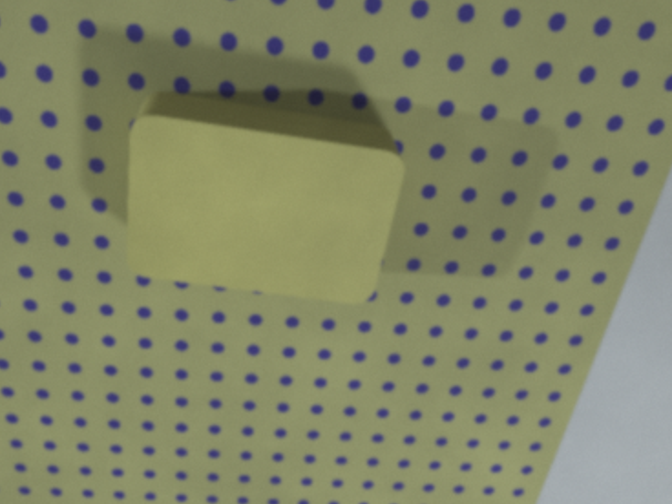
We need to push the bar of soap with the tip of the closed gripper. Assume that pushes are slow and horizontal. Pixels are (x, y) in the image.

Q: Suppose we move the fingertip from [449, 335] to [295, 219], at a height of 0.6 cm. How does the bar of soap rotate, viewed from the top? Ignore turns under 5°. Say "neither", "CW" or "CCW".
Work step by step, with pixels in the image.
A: In the image, it goes mostly left.
The center of mass is at [261, 201]. Projected to the push's height, it's at [261, 194].
The push's line passes through the center of mass.
Pushing left, through the center of mass, slides it with almost no turn.
Answer: neither
